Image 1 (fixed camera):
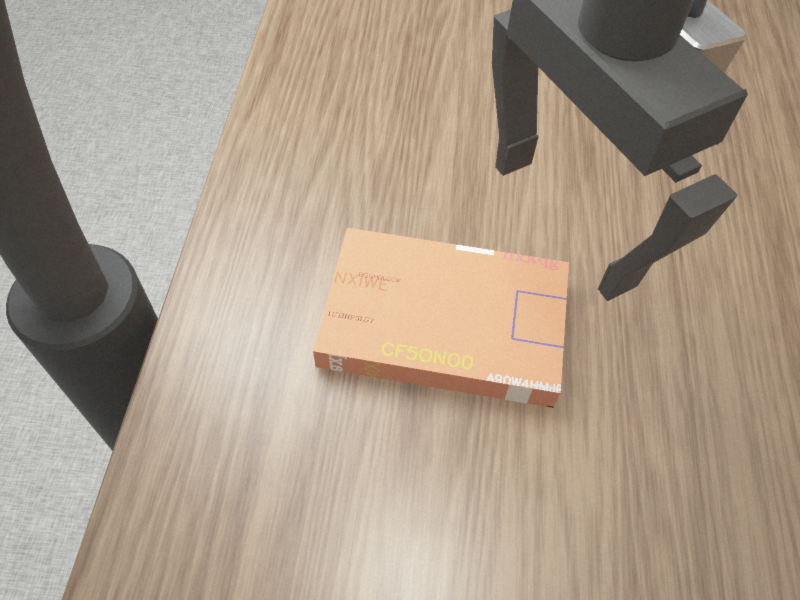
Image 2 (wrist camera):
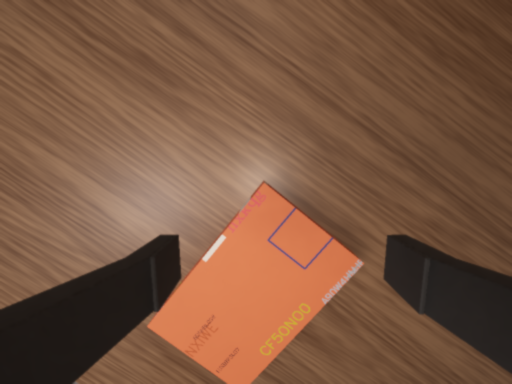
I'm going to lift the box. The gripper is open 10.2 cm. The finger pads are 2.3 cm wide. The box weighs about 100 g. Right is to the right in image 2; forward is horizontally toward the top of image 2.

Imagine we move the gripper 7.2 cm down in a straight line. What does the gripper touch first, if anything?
Nothing
